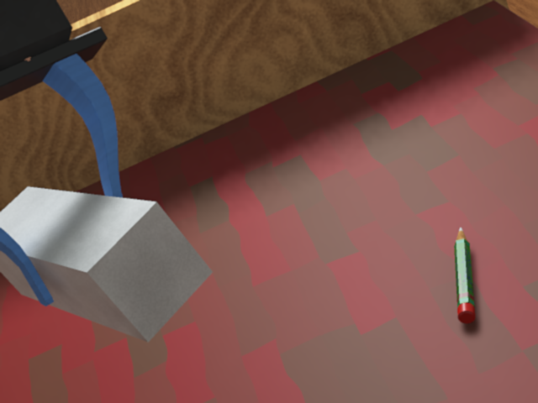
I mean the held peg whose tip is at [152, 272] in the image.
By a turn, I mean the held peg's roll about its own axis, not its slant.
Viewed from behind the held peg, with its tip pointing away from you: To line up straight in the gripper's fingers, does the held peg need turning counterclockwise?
yes
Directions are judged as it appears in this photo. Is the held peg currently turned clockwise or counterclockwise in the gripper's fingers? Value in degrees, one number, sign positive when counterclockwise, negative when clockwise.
+16
